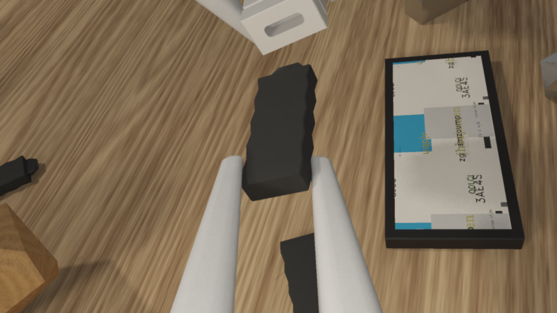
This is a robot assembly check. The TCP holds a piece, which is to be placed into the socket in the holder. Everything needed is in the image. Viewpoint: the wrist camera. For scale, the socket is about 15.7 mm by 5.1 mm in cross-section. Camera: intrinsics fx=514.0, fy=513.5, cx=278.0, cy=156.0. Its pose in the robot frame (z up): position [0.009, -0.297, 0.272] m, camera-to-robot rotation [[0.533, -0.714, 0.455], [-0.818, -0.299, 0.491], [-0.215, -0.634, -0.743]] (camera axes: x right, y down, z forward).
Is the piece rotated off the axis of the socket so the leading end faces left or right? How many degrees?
Right, 3°
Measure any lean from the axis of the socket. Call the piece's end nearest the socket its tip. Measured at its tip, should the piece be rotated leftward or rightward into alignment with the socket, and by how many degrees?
Leftward, 3°
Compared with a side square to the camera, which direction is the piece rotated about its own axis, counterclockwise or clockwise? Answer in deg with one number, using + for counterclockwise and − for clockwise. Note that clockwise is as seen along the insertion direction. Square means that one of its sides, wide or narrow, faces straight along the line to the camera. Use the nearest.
27
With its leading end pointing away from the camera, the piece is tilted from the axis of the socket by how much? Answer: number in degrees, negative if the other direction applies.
-2
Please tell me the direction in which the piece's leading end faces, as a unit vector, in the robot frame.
[0.88, 0.48, -0.05]
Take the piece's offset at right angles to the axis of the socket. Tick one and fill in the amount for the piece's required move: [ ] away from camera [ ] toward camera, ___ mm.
Toward camera, 4.2 mm
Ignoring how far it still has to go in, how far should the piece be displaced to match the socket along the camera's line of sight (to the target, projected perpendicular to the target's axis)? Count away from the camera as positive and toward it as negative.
-4.2 mm
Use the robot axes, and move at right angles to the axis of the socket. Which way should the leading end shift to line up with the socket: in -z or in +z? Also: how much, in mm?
+z, 4.6 mm
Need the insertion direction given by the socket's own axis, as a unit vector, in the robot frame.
[0.85, 0.52, -0.07]
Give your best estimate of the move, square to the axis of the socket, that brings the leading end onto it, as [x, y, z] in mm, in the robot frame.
[-0.5, 1.4, 4.6]
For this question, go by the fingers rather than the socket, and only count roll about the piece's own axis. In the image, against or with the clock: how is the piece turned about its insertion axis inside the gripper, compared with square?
against the clock
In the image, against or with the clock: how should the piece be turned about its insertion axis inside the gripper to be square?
with the clock
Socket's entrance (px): (284, 25)
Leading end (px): (288, 67)
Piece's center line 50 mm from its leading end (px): (276, 175)
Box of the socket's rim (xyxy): [264, 12, 304, 37]
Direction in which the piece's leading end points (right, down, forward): [0.08, -0.74, 0.67]
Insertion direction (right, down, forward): [0.04, -0.72, 0.69]
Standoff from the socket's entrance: 20.3 mm
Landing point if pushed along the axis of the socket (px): (290, 35)
